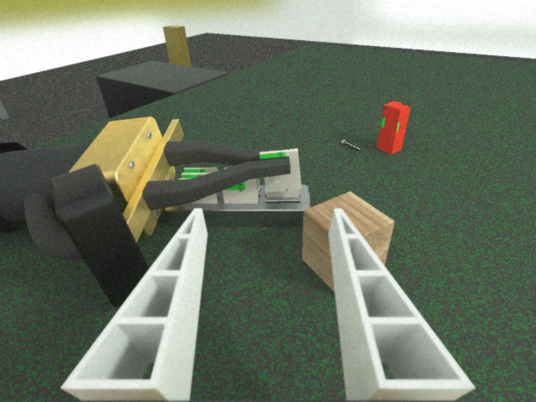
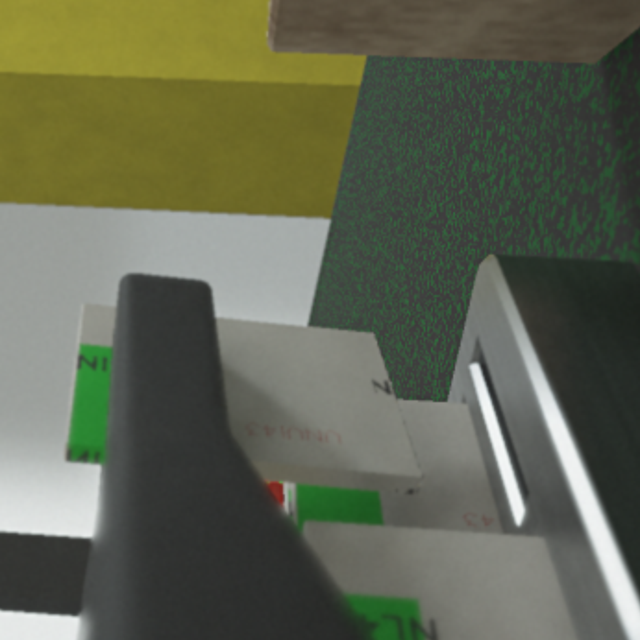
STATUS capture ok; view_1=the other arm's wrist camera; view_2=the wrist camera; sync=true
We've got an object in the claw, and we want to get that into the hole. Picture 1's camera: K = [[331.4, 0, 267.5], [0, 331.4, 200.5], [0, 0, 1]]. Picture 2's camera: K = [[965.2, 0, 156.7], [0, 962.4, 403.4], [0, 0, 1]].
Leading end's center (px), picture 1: (284, 190)
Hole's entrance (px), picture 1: (282, 201)
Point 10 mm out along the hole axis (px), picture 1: (282, 189)
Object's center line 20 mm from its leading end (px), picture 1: (280, 166)
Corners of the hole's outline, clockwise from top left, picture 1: (265, 200), (300, 200), (300, 202), (265, 202)
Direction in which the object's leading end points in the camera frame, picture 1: [0.14, 0.74, 0.66]
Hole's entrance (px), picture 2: (495, 421)
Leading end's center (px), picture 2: (394, 406)
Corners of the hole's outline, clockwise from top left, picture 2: (477, 342), (525, 493), (518, 516), (472, 363)
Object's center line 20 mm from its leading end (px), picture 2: (195, 386)
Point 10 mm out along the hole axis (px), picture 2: (392, 414)
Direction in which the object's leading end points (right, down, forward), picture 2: [0.99, 0.10, 0.07]
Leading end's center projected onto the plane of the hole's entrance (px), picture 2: (494, 412)
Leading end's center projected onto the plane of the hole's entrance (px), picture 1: (284, 201)
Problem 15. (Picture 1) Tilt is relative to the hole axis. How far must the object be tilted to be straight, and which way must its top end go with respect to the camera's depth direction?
6 degrees, top end away from the camera
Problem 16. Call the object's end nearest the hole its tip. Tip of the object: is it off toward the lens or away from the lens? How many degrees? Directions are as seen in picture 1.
Away from the lens, 6°
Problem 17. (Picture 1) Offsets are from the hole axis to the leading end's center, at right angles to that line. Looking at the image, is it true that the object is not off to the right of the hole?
No
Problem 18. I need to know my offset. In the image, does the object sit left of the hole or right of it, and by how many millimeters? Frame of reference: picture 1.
Right of it, 1 mm
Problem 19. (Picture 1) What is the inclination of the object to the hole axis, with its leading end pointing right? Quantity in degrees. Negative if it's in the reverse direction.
6
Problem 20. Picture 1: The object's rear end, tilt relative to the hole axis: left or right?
Left
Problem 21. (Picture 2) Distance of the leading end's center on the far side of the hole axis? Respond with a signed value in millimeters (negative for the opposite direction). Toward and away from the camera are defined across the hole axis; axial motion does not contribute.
1
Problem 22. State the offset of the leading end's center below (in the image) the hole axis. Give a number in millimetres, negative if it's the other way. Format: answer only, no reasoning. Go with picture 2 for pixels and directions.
-1
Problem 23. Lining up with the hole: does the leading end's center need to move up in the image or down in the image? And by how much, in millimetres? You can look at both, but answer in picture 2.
1 mm down
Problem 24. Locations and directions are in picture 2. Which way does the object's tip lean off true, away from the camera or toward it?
Away
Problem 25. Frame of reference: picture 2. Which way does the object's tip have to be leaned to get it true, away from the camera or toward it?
Toward
